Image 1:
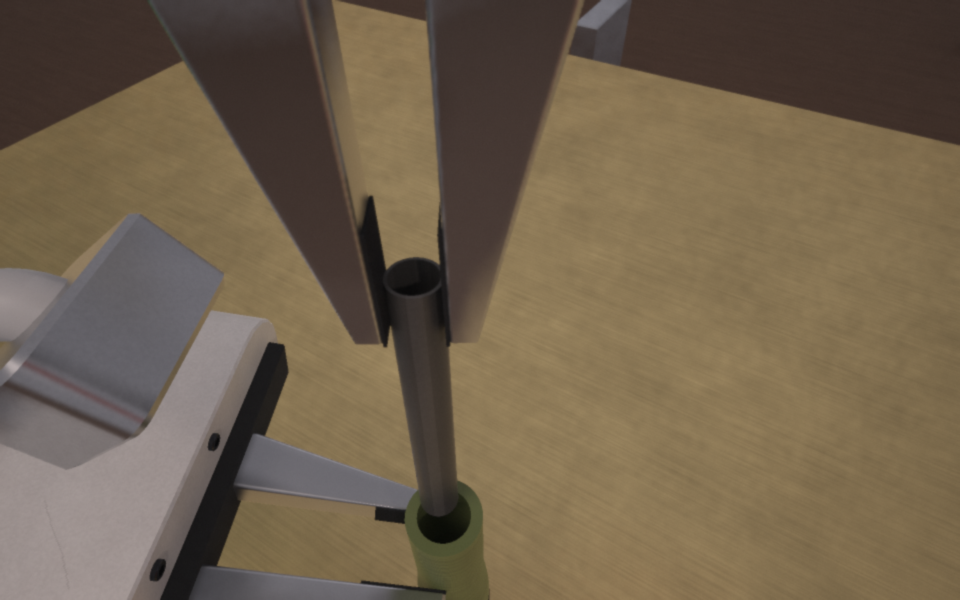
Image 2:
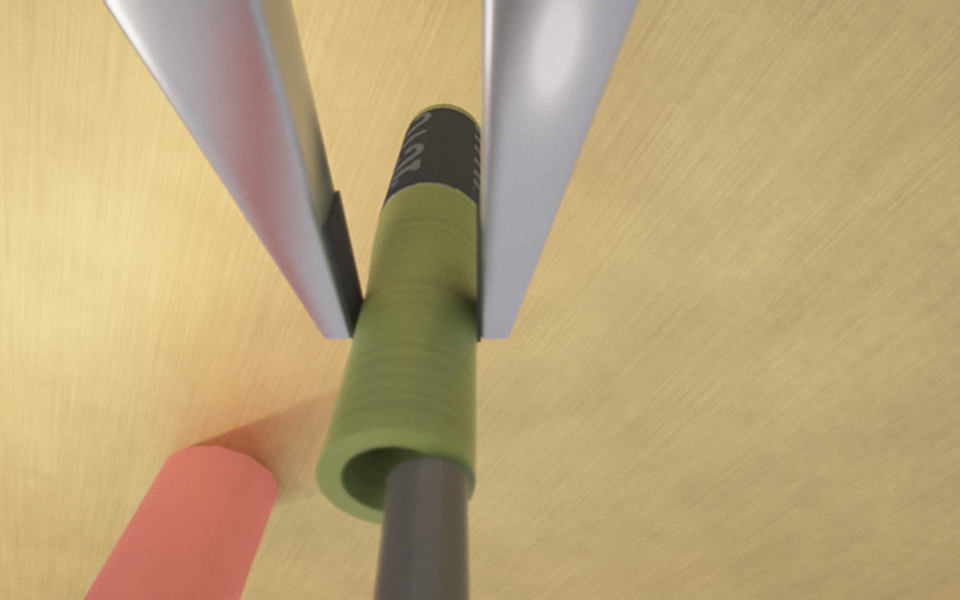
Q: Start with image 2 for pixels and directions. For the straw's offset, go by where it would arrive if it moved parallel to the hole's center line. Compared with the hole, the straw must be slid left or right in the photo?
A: Left
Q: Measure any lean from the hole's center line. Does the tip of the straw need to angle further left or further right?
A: Further right
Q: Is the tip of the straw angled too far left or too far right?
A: Too far left
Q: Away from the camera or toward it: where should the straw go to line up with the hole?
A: Away from it
